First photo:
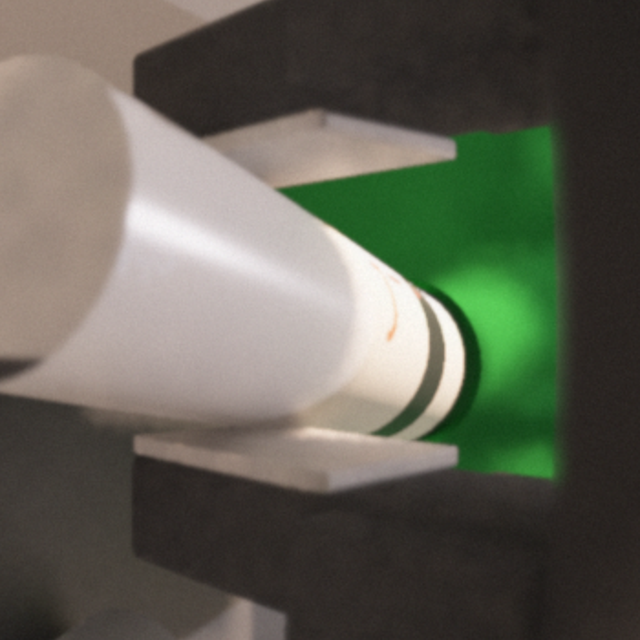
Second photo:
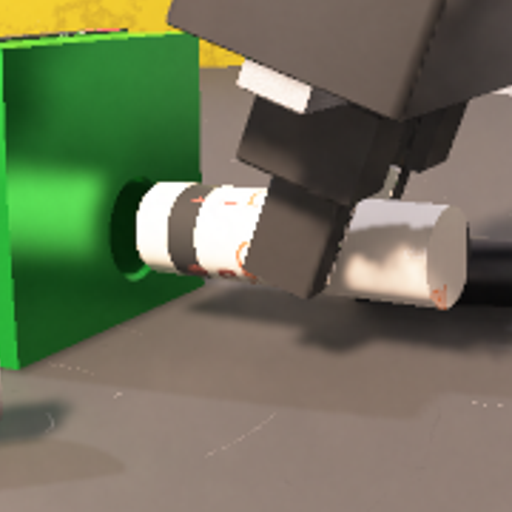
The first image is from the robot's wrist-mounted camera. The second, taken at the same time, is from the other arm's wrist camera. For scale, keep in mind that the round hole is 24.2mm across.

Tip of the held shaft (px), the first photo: [386, 365]
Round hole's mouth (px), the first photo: [397, 365]
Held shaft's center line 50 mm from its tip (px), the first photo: [215, 299]
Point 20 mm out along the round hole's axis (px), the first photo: [350, 367]
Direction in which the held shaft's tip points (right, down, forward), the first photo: [0.58, 0.20, 0.79]
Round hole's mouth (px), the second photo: [137, 228]
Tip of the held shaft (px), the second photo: [164, 226]
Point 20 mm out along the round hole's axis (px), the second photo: [205, 233]
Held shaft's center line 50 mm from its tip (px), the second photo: [333, 245]
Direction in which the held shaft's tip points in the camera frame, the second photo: [-0.89, -0.09, 0.44]
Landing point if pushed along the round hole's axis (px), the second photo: [137, 224]
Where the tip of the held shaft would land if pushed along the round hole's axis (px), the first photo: [403, 364]
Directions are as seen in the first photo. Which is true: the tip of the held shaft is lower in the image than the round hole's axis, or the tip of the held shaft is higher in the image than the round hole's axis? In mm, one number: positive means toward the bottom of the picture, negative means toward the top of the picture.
-0.1
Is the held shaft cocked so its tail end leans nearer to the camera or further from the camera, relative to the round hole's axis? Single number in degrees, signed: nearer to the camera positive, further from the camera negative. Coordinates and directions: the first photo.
1
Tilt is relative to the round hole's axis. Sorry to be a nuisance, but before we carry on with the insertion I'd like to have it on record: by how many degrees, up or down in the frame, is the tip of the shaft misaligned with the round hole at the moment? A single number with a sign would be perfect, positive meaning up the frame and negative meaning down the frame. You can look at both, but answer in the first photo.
-8°
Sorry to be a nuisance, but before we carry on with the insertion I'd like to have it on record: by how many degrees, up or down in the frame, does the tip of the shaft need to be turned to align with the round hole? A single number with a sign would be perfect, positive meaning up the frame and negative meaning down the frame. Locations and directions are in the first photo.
+8°
